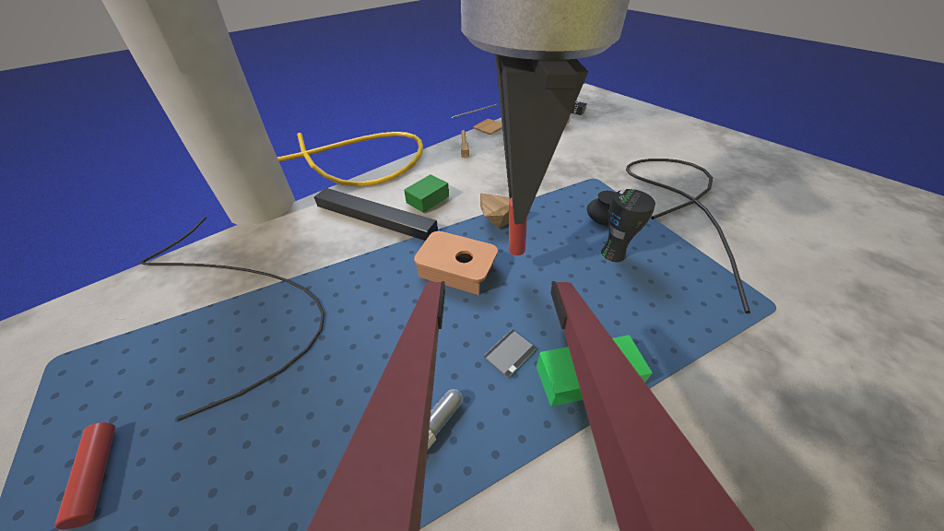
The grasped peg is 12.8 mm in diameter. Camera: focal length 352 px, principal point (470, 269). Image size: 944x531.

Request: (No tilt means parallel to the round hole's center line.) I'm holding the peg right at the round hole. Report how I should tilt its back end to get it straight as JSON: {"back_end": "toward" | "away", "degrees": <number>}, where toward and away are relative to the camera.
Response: {"back_end": "away", "degrees": 5}

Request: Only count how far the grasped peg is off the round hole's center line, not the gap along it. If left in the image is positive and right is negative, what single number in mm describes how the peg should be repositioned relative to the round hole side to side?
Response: +41 mm

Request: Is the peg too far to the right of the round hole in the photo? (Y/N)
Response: Y

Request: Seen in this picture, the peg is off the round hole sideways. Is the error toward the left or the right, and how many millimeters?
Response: Toward the right, 41 mm

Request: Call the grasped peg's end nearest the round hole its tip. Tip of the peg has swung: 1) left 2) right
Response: 2

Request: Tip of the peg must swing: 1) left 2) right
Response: 1
